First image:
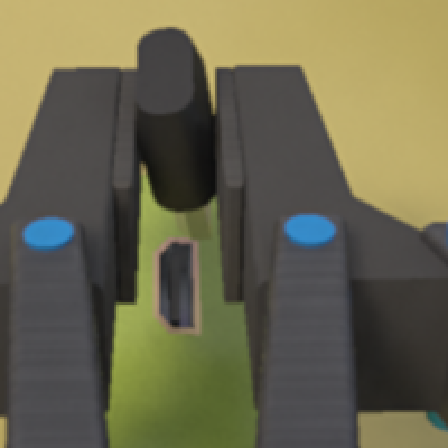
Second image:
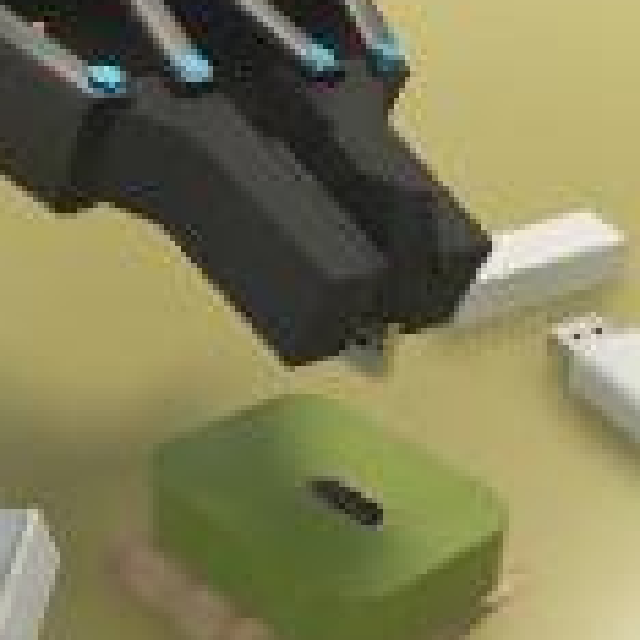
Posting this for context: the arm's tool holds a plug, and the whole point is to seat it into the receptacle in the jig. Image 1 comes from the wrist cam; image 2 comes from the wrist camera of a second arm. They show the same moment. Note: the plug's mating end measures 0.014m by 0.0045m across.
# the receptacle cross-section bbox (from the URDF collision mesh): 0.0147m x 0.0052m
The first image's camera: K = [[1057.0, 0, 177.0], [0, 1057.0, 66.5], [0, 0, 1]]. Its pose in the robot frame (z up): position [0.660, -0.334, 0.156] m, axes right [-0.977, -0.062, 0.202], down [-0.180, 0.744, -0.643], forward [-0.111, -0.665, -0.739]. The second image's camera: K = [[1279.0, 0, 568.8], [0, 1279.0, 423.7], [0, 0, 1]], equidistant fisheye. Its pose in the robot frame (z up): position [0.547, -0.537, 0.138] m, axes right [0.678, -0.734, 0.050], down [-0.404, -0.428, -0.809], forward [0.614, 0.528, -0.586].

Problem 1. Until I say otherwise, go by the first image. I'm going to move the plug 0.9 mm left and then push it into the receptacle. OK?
No. Tilt the plug's rear end 11 deg right, pivoting on its tip. Then make that move, and guide it straight in.
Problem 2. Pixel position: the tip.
[193, 197]
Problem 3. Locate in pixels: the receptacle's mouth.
[176, 284]
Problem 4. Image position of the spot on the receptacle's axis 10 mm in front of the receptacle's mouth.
[180, 249]
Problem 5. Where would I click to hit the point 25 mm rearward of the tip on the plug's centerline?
[166, 80]
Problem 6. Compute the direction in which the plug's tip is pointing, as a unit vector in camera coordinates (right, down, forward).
[0.14, 0.65, 0.75]
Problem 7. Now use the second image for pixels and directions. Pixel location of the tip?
[351, 361]
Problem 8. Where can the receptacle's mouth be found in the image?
[348, 500]
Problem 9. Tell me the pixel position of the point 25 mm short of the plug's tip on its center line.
[389, 190]
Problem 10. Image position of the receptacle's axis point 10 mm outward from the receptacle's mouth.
[351, 443]
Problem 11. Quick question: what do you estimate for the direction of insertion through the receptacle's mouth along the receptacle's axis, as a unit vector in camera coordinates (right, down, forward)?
[-0.14, 0.86, 0.49]
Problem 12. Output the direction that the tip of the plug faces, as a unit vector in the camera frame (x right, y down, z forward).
[-0.25, 0.91, 0.33]
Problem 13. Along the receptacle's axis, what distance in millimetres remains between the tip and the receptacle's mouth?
23.9 mm
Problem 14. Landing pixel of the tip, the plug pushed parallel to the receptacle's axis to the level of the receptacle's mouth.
[343, 502]
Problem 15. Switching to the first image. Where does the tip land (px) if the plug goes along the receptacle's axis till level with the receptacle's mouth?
[182, 284]
